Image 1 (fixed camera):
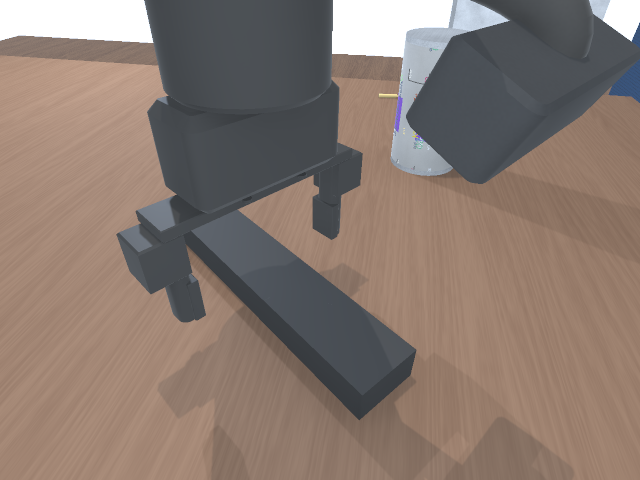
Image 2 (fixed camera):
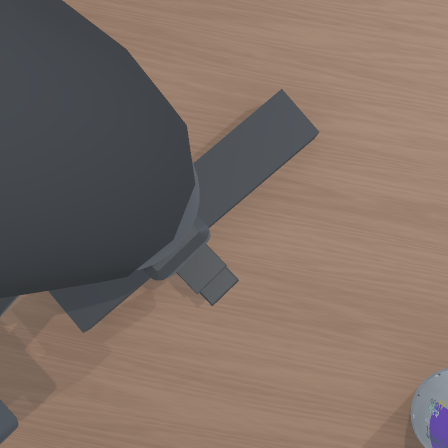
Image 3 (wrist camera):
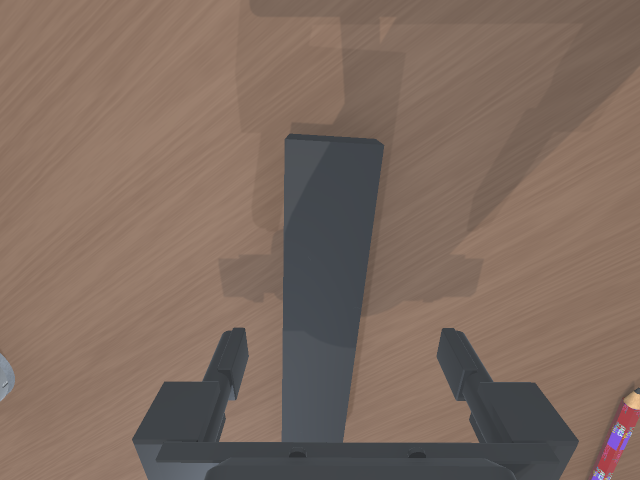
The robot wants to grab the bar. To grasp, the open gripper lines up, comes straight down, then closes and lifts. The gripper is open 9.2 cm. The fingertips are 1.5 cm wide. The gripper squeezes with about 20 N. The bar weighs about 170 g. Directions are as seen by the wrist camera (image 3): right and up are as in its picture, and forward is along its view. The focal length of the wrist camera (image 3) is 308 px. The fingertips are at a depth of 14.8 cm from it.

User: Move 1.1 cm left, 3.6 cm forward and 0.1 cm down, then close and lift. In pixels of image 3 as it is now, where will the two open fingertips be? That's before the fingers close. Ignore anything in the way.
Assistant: (243, 324) and (397, 324)

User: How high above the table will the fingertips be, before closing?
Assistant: 0.5 cm

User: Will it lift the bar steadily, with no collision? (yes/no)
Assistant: yes

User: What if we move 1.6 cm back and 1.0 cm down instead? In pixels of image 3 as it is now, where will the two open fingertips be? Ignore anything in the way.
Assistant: (238, 376) and (452, 377)

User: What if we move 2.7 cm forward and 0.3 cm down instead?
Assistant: (258, 332) and (420, 332)

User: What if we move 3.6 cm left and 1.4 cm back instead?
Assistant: (157, 352) and (367, 352)

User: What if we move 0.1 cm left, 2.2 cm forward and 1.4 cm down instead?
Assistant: (255, 355) and (422, 355)

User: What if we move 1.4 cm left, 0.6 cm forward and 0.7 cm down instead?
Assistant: (222, 352) and (407, 352)

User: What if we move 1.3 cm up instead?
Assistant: (247, 314) and (438, 314)

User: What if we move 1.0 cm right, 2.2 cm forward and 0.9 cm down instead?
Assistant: (275, 346) and (442, 346)
